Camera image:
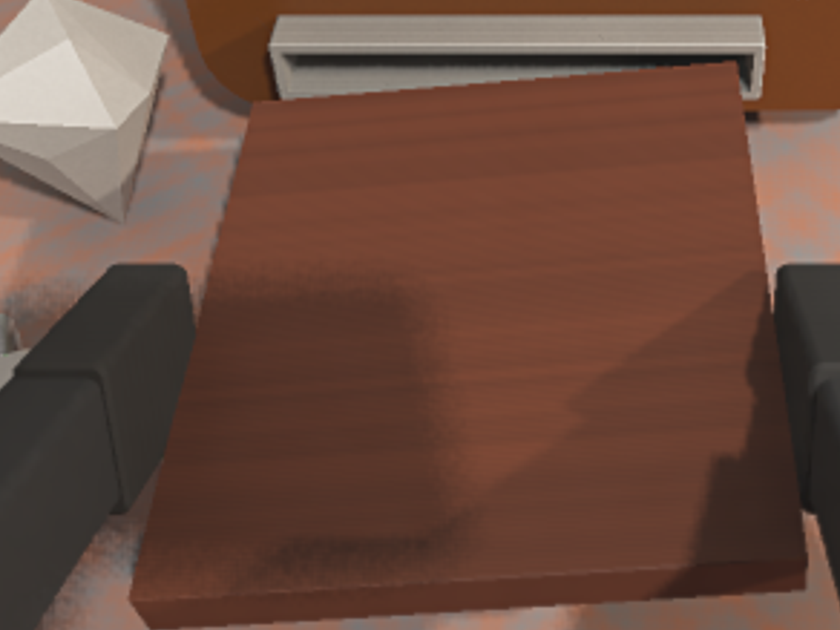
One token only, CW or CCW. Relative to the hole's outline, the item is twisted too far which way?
CCW

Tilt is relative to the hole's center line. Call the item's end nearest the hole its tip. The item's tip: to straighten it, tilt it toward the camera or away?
Away, by 2°.

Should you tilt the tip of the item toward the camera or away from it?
away

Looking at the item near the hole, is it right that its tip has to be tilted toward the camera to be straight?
No

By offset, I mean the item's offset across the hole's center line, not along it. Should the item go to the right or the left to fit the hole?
It should go to the right.

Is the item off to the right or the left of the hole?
It's off to the left.

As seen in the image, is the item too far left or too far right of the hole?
Too far left

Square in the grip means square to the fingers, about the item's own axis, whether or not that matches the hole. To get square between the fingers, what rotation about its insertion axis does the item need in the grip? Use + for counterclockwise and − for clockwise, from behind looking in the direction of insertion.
-5°
